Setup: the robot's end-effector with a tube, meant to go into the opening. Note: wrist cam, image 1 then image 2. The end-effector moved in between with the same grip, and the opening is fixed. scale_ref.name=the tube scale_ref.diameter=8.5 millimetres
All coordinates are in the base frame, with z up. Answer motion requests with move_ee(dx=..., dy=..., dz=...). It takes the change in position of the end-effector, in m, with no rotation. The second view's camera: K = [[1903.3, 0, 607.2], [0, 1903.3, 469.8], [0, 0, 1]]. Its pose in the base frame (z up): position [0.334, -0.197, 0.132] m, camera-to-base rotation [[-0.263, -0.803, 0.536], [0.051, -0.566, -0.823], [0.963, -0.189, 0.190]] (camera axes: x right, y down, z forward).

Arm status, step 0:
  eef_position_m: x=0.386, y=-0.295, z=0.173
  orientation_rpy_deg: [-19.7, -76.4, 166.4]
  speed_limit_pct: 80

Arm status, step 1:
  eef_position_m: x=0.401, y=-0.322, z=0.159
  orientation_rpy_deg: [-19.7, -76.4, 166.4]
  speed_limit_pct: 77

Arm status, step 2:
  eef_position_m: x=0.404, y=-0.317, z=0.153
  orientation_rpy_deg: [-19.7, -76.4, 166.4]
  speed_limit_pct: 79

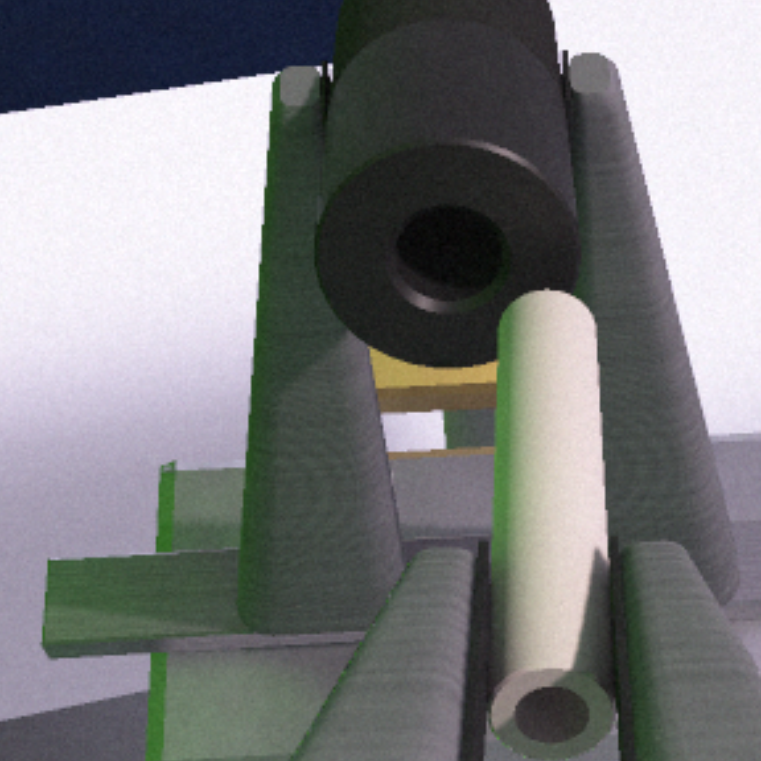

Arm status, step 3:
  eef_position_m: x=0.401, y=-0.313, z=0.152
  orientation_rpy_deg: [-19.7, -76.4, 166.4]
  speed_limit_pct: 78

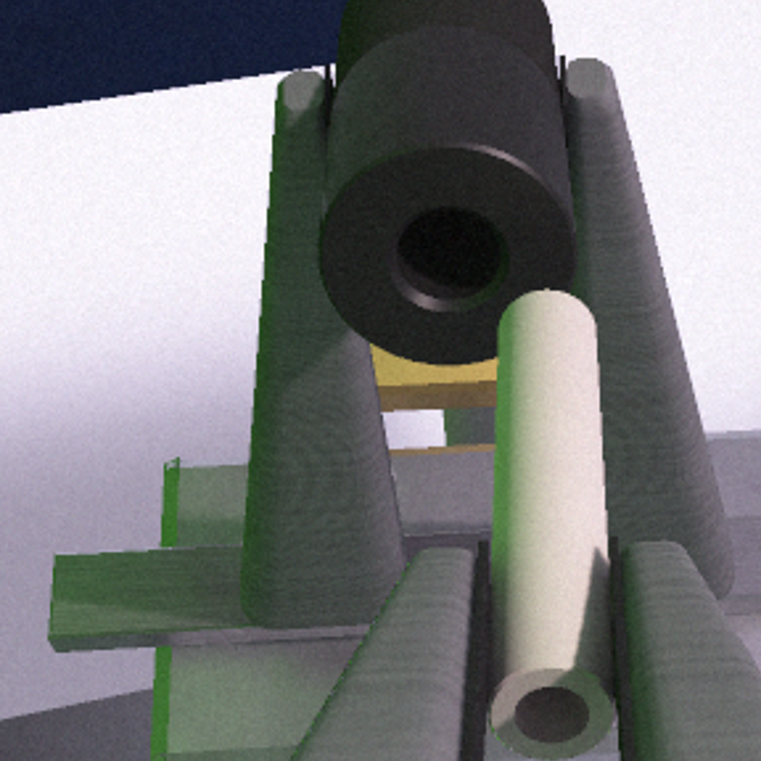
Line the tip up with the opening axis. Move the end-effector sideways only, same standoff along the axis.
move_ee(dx=0.002, dy=0.002, dz=-0.008)
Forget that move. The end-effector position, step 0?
x=0.386, y=-0.295, z=0.173
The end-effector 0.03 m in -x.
move_ee(dx=-0.030, dy=0.000, dz=0.000)
